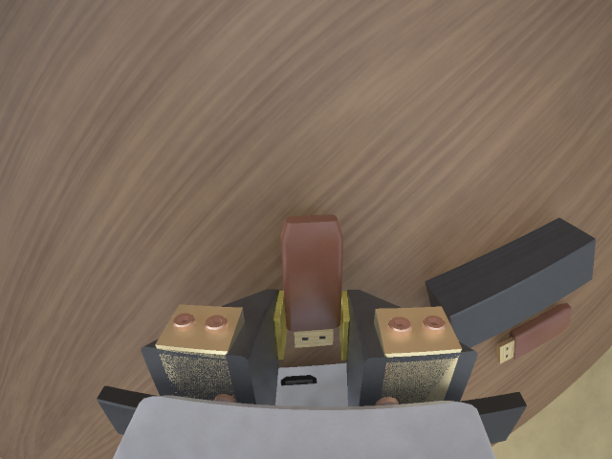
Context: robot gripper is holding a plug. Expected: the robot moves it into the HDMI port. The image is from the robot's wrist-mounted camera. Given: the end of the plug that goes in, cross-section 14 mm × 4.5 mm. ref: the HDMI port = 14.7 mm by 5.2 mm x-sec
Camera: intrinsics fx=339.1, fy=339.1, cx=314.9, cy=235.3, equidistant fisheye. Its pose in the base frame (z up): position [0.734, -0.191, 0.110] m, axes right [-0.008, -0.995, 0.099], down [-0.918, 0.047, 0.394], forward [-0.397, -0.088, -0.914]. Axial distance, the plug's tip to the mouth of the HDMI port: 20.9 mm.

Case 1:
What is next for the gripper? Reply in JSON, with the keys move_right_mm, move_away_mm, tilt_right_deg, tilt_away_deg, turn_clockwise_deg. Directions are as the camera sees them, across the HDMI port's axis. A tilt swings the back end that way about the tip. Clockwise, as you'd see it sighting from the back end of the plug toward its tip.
{"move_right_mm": -6.2, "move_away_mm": 0.3, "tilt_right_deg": 0, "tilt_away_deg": 0, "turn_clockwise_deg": 1}
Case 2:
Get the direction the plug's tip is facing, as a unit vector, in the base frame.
[-1.00, 0.00, 0.00]
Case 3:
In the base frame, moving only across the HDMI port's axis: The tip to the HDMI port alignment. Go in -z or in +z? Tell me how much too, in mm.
0.6 mm -z
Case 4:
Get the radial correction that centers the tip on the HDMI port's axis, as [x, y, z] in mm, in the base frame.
[0.0, 6.2, -0.6]
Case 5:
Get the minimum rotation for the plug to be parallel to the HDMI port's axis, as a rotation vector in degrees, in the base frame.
[0, 0, 0]
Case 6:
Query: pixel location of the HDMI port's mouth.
(298, 380)
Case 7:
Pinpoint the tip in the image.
(313, 342)
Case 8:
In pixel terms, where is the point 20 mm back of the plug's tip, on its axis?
(312, 299)
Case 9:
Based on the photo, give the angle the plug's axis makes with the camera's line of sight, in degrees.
49
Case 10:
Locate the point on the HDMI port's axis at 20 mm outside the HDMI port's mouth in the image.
(296, 344)
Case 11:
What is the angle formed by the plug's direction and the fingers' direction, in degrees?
90
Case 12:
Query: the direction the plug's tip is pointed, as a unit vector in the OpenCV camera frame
[0.01, 0.92, 0.40]
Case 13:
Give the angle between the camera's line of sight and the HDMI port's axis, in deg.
42
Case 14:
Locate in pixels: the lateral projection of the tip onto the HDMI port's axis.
(296, 342)
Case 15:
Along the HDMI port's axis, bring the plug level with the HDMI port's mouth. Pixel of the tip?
(313, 380)
